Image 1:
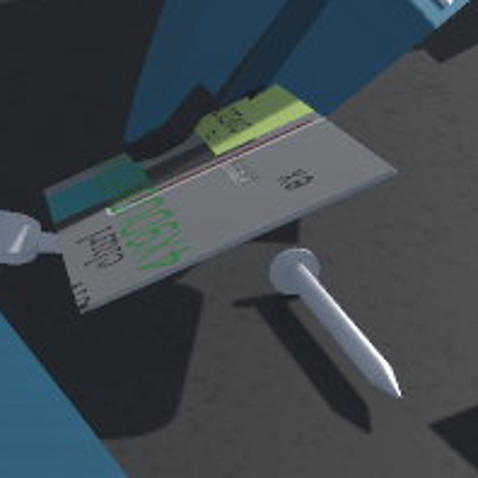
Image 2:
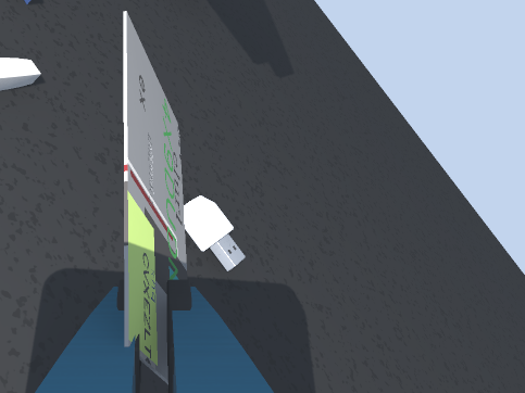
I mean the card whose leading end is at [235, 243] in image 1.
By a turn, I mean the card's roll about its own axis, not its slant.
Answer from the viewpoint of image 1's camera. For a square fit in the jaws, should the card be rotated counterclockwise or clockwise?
Counterclockwise
